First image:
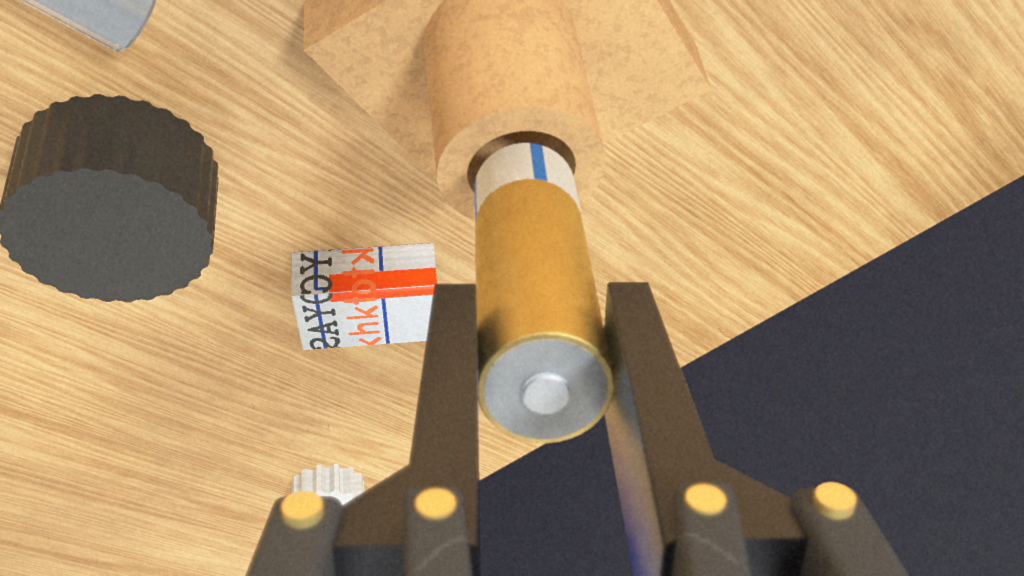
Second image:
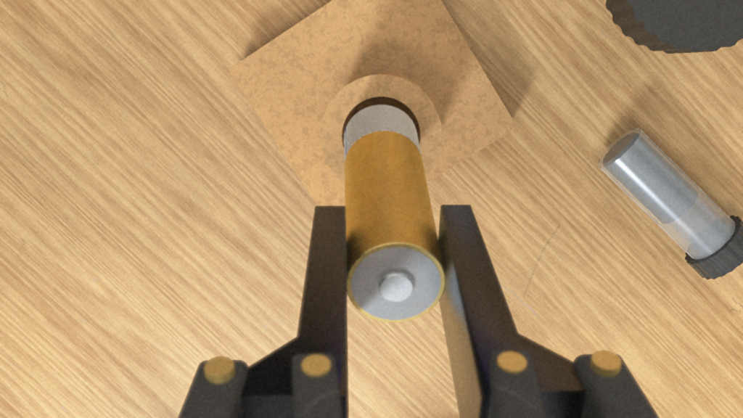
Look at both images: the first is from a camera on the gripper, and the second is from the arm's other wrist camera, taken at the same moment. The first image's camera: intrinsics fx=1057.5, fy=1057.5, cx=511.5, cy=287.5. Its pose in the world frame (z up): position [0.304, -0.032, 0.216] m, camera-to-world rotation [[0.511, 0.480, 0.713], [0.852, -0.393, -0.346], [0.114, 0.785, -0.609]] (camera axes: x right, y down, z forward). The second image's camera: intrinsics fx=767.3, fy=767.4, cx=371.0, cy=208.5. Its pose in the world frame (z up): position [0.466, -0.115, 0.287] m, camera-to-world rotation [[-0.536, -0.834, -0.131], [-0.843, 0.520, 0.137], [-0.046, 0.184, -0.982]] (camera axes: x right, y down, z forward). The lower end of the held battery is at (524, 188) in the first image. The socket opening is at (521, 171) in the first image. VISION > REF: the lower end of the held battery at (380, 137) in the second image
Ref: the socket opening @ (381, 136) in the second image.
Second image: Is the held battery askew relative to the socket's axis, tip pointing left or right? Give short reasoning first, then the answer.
Tip at (380, 137)
50 mm back along its center line: (390, 232)
If it were straight, that would be at (372, 158)
The difference has a component of 17.5 px right
At about 4.39 px/mm, that's 17.5 / 4.39 = 4.0 mm
Its rear end leans asin(4.0 / 50) = 5° that way, so its tip points left
=> Left
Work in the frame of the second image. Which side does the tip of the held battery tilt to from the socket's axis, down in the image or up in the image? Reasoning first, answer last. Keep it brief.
Tip at (380, 137)
50 mm back along its center line: (390, 232)
If it were straight, that would be at (372, 158)
The difference has a component of 76.5 px down in the image
At about 4.33 px/mm, that's 76.5 / 4.33 = 17.7 mm
Its rear end leans asin(17.7 / 50) = 21° that way, so its tip points up in the image
=> Up
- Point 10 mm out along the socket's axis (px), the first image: (527, 205)
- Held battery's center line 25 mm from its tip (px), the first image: (530, 247)
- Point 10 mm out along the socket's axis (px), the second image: (379, 139)
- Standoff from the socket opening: 5.2 mm
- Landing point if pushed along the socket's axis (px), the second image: (381, 136)
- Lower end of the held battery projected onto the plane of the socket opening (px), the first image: (521, 171)
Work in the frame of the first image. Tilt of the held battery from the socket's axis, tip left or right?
Right
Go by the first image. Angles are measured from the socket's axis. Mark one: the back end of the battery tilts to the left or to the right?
left
